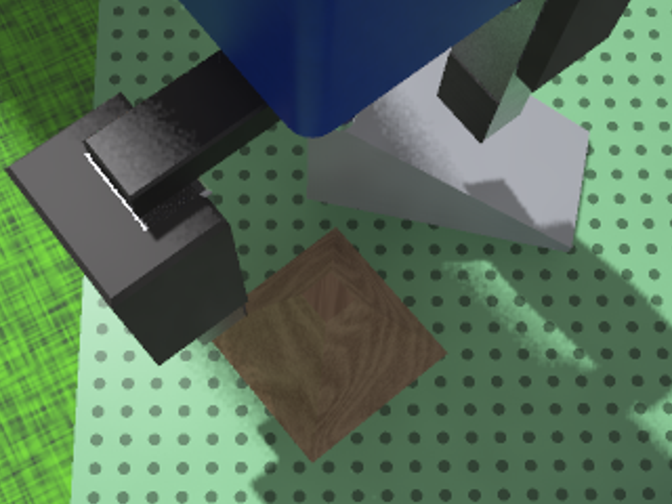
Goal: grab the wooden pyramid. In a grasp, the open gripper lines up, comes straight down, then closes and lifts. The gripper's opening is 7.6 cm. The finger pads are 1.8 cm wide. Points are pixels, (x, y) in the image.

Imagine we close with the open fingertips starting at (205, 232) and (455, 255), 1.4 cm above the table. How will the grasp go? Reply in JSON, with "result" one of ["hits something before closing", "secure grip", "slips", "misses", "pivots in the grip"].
{"result": "slips"}
